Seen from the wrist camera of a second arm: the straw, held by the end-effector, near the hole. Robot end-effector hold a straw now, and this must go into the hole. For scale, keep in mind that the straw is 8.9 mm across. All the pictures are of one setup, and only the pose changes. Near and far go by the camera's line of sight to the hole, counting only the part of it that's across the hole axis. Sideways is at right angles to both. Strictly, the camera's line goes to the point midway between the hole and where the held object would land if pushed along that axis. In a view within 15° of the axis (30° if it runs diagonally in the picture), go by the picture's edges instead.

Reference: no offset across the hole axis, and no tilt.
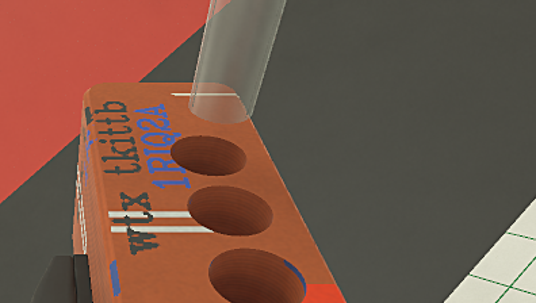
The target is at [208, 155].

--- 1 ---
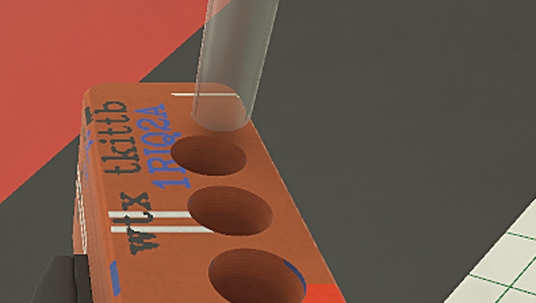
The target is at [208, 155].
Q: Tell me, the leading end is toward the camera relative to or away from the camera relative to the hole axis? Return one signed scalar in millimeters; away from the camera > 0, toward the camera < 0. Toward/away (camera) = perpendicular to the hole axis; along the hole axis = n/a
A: 7
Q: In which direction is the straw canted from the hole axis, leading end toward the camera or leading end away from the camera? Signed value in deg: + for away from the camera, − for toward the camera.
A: 8.4

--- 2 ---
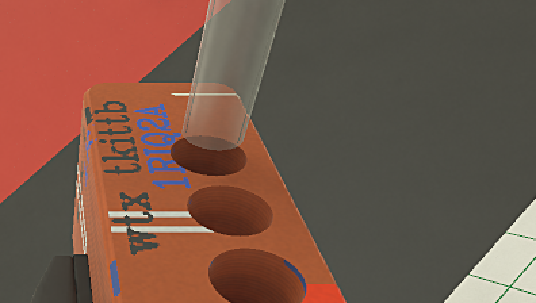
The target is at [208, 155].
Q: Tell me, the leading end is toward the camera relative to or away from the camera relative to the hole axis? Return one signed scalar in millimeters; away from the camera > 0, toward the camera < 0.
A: 0
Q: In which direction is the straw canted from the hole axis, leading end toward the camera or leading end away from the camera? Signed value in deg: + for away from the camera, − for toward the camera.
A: 0.0

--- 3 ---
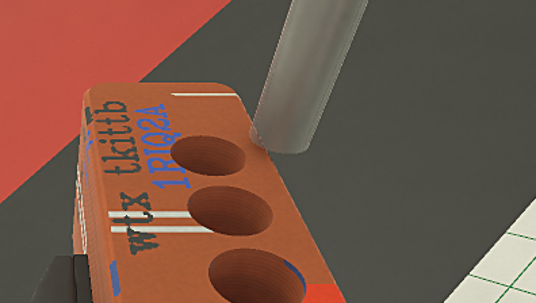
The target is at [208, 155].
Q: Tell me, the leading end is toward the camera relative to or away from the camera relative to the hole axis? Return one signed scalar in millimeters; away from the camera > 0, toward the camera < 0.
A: 7
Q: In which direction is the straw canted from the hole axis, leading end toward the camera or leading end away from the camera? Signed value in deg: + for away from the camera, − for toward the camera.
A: -2.9

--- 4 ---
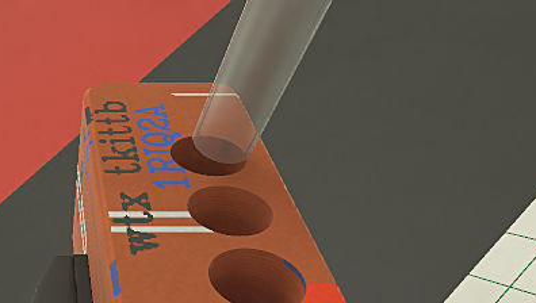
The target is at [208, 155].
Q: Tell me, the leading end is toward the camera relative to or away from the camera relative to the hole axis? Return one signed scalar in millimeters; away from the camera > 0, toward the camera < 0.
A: -1
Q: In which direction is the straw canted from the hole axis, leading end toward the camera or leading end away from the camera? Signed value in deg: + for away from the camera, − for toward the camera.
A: 8.6

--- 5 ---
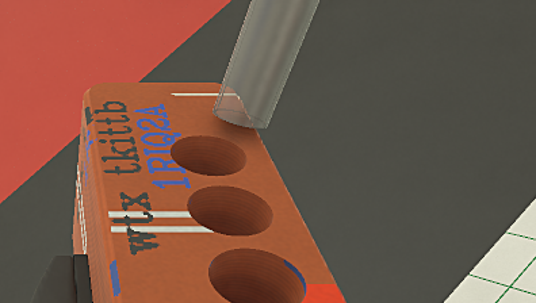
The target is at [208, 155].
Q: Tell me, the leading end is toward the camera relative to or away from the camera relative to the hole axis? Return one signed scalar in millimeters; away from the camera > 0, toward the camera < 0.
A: 11
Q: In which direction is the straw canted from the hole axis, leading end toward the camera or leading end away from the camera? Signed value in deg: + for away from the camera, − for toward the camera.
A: -13.6

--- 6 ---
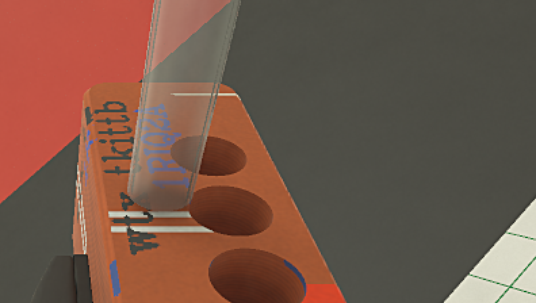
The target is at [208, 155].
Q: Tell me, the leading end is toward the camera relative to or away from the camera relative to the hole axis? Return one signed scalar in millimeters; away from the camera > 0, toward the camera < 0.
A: -13
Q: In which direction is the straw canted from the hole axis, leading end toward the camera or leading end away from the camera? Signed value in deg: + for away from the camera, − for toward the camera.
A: 1.7

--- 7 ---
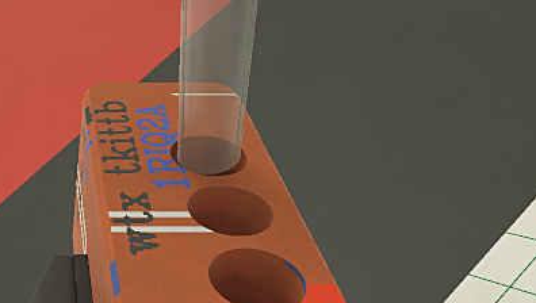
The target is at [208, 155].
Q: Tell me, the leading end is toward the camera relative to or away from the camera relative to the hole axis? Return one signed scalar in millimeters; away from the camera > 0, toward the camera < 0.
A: -2
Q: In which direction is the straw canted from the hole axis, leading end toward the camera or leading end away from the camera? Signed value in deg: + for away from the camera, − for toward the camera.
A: 4.3
